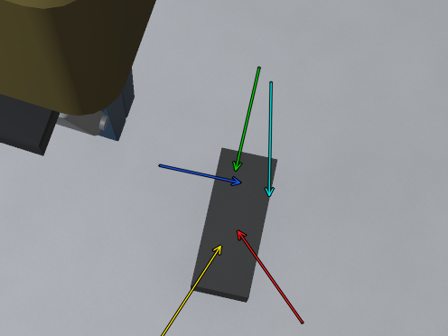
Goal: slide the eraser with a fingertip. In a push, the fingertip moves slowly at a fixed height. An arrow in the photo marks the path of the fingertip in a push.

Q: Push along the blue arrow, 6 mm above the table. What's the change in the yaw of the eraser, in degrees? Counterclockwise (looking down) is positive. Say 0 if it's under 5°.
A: -29

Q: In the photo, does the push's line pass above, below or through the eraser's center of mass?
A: Above it

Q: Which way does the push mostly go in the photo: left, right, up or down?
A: right

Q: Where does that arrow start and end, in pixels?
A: From (159, 165) to (239, 182)
